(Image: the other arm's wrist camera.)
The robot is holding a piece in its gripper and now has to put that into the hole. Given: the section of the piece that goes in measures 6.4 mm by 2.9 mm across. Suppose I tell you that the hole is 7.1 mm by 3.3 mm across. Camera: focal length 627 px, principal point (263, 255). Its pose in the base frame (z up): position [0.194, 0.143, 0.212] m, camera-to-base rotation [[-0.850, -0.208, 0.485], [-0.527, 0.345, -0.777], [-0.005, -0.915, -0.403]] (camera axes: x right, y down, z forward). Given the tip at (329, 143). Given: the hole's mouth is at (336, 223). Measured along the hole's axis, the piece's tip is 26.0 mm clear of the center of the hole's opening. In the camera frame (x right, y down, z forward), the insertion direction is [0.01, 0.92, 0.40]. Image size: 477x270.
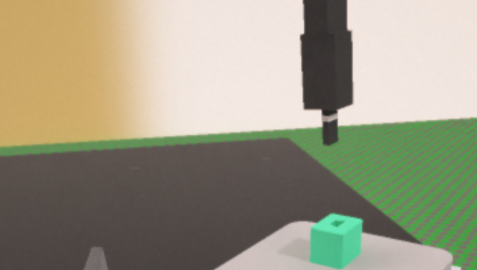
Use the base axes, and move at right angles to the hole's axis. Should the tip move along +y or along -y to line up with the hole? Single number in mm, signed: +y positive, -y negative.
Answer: 0.4
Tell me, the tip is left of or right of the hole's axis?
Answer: Left
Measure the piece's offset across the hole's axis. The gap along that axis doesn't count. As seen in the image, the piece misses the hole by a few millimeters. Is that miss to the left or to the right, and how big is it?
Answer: To the left, 3.4 mm
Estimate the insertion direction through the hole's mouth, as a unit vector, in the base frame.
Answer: [0.00, 0.00, -1.00]
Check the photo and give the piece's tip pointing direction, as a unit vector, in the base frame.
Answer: [-0.08, 0.00, -1.00]
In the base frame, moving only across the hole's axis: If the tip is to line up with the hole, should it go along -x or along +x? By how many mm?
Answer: -x, 3.9 mm
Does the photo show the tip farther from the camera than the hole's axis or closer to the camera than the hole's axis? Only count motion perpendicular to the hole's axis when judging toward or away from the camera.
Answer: Farther
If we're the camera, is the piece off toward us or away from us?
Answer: away from us
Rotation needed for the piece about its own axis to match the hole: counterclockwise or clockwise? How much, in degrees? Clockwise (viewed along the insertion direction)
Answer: Can't tell exactly from this view: probably between 17° clockwise and 14° counterclockwise. I'd look again from closer, or from another side.
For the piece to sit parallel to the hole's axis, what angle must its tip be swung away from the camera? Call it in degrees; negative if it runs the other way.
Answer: 2
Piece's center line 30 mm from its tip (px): (326, 44)
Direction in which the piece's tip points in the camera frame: [0.07, 0.93, 0.36]
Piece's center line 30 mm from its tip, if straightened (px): (333, 44)
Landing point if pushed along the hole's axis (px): (326, 220)
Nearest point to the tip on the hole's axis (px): (340, 145)
